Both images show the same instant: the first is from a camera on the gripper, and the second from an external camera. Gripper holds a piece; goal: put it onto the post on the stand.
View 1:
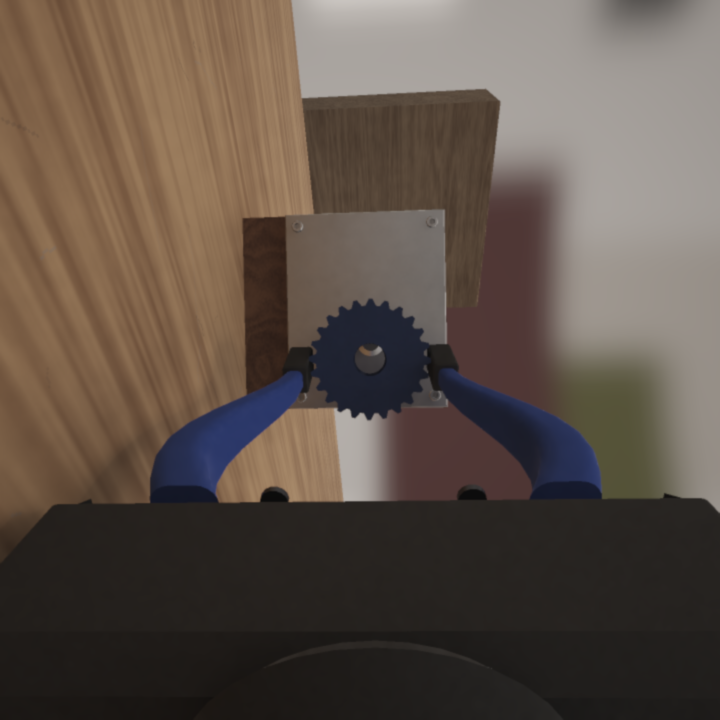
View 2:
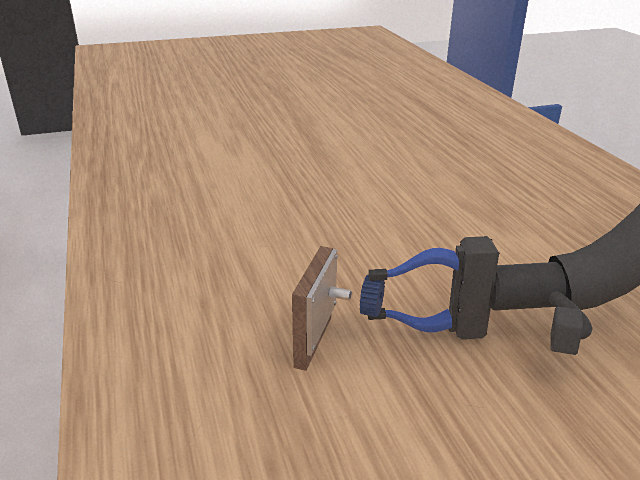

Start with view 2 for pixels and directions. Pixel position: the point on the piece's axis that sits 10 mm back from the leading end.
(374, 296)
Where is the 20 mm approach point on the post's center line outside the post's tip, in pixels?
(371, 299)
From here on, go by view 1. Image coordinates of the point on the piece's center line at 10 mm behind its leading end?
(369, 359)
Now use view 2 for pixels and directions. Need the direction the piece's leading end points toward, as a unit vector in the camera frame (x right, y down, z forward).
[-0.96, -0.14, 0.26]
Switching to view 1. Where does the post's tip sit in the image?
(370, 342)
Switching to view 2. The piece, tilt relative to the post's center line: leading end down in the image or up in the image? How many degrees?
Down, 1 deg
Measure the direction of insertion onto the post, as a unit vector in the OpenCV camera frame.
[-0.96, -0.16, 0.24]
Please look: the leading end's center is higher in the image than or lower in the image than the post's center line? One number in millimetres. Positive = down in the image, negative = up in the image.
-3.6
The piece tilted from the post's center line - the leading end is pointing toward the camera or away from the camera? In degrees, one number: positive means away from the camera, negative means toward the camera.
1
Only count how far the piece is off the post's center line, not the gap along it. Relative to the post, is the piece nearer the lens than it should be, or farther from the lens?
Farther
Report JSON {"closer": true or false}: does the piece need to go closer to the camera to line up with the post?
{"closer": true}
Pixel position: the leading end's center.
(364, 294)
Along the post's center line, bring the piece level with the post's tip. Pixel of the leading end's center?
(353, 292)
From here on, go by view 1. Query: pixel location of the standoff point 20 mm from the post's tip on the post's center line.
(368, 341)
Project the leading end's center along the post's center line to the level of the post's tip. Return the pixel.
(370, 357)
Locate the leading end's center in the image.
(369, 358)
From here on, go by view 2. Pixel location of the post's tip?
(351, 295)
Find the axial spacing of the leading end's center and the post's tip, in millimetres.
11.3 mm
